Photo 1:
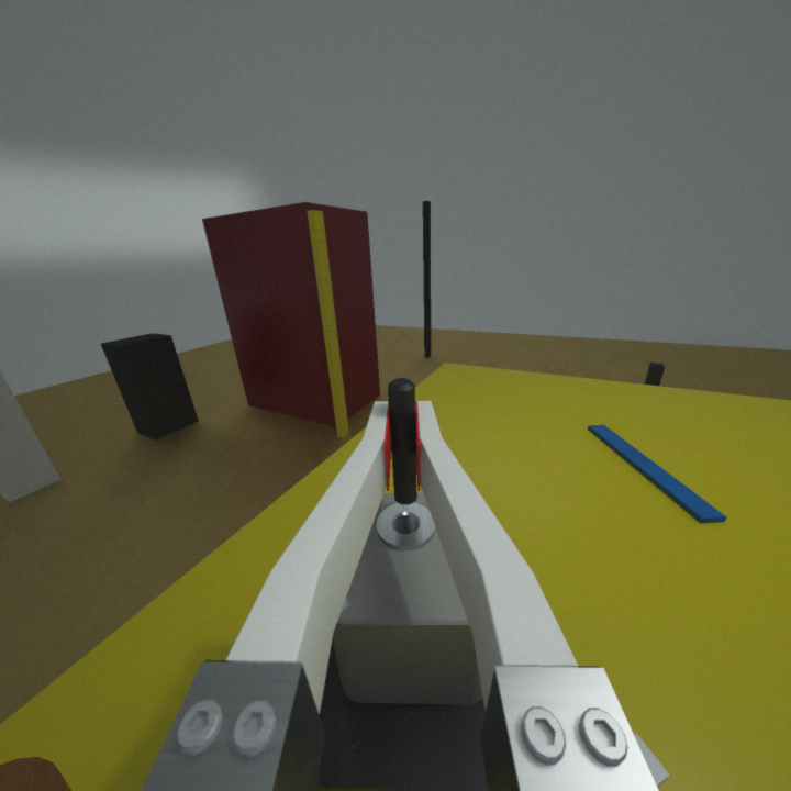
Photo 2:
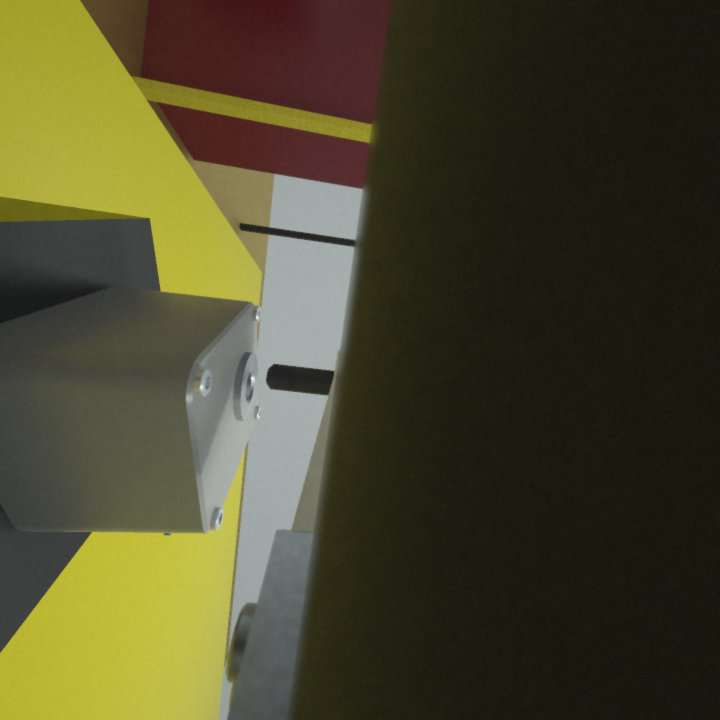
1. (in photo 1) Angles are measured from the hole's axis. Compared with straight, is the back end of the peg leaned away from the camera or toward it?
Toward the camera
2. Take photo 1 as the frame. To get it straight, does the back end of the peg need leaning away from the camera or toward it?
Away from the camera
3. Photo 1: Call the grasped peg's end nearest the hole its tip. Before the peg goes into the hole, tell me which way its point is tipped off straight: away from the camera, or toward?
Away
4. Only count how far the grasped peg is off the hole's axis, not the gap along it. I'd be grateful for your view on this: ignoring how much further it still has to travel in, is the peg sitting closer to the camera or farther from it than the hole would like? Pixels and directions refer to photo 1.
farther
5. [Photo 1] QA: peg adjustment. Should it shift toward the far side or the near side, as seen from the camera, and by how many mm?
Near side, 9.6 mm
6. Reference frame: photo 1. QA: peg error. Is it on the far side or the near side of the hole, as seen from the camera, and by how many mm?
Far side, 9.6 mm
